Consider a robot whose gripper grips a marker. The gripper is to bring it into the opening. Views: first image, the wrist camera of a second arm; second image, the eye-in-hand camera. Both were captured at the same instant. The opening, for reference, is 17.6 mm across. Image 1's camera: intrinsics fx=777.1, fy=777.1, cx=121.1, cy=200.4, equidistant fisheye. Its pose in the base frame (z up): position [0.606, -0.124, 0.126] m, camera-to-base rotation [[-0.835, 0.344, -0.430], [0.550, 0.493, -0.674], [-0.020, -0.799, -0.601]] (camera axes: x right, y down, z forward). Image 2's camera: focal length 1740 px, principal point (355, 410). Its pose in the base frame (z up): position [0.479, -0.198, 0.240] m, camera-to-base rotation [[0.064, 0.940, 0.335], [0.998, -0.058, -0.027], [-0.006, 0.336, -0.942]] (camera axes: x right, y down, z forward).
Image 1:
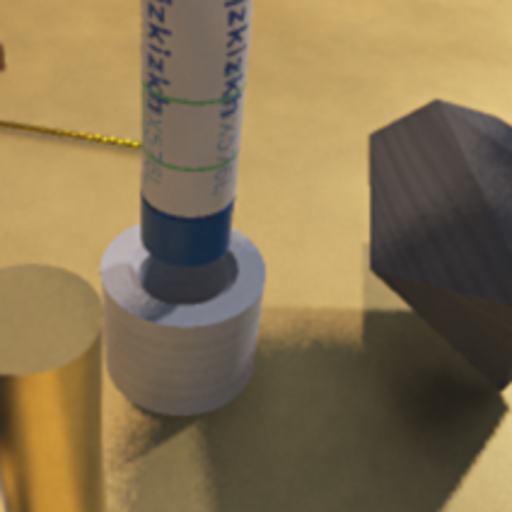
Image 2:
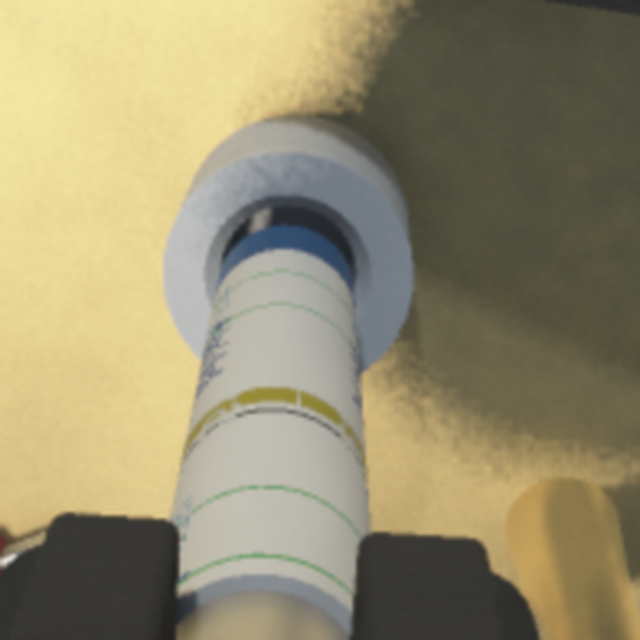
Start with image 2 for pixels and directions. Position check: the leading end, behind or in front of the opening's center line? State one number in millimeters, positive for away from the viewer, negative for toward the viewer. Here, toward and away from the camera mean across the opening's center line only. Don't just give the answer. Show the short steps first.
Image 2: leading end at (285, 290), opening at (287, 277)
Image 1: leading end at (185, 240), opening at (183, 267)
Let g be the gap along the axis, d the offset away from image 2's camera, and s the offset to the right in image 2
s ≈ 0.0 mm
In image 2 it looks 1.7 mm out along the axis: 0.27 g + 0.96 d = 1.7
In image 1 it looks 5.0 mm out along the axis: 0.75 g - 0.28 d - 0.6 s = 5.0
Solving: g = 6.6 mm, d = -0.1 mm
Answer: -0.1

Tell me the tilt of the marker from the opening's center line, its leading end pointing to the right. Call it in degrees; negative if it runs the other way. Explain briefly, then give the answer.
Leading end at (285, 290)
50 mm back along its center line: (276, 433)
If it were straight, that would be at (262, 432)
The difference has a component of 13.6 px to the right
At about 10.4 px/mm, that's 13.6 / 10.4 = 1.3 mm
Its tail end leans asin(1.3 / 50) = 1° that way, so its leading end points to the left
Answer: -1
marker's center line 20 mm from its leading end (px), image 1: (190, 151)
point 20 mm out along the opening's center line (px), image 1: (186, 182)
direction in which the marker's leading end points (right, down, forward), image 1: [0.01, 0.78, 0.62]
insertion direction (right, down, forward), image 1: [0.02, 0.80, 0.60]
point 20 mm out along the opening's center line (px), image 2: (280, 322)
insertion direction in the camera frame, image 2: [0.01, -0.34, 0.94]
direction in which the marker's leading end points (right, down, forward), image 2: [-0.02, -0.34, 0.94]
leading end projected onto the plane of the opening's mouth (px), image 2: (287, 276)
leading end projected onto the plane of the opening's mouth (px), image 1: (184, 266)
